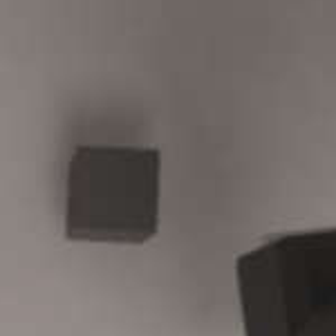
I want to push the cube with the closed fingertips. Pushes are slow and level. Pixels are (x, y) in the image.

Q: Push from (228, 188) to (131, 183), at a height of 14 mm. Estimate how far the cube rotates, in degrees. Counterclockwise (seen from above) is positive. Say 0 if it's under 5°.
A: 10
